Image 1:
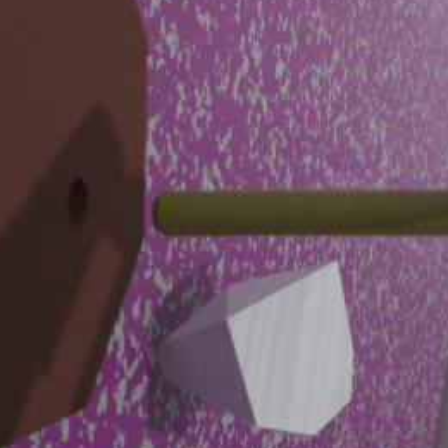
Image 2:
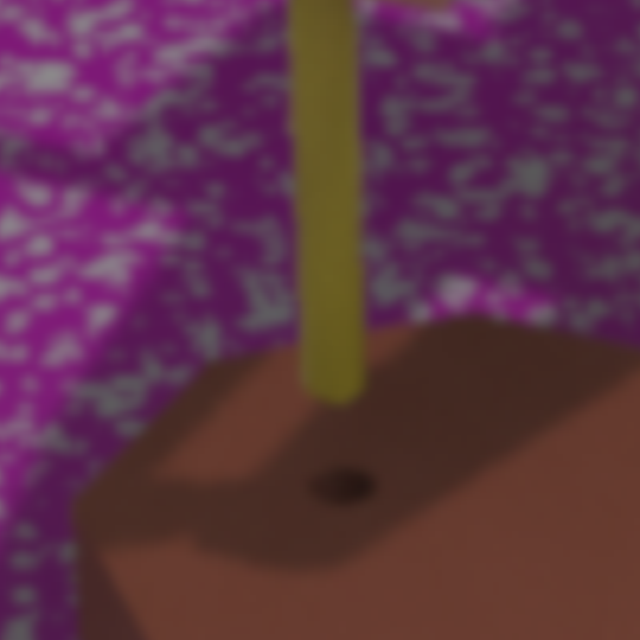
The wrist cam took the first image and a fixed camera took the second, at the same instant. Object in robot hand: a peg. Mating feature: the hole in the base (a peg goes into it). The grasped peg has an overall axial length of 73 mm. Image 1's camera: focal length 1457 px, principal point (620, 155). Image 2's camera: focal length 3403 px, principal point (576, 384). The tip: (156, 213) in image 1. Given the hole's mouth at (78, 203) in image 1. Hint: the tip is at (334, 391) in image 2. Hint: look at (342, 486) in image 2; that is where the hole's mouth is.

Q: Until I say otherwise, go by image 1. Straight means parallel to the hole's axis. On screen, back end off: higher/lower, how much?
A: Higher, 2°

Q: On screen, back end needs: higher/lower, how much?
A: Lower, 2°

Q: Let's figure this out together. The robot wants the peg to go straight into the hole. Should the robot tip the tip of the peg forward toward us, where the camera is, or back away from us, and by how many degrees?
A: Back away from us, 2 degrees.

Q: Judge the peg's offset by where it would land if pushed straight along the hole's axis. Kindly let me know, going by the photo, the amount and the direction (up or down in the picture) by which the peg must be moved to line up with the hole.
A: Up, 1 mm

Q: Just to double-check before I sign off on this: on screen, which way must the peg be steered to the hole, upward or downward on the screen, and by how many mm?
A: Upward, 1 mm
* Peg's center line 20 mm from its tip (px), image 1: (347, 212)
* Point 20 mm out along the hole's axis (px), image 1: (268, 208)
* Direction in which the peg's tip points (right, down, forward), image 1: [-1.00, 0.00, -0.01]
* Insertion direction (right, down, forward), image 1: [-1.00, -0.03, 0.02]
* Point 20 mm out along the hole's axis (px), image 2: (340, 260)
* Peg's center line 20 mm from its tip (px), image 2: (327, 163)
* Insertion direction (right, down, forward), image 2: [-0.03, 0.86, 0.51]
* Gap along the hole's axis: 8 mm
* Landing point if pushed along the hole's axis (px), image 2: (335, 481)
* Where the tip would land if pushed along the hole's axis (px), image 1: (79, 211)

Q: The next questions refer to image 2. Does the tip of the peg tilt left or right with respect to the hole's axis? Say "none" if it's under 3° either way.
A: none

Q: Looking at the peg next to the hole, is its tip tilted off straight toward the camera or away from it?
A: Its tip is tilted off away from the camera.
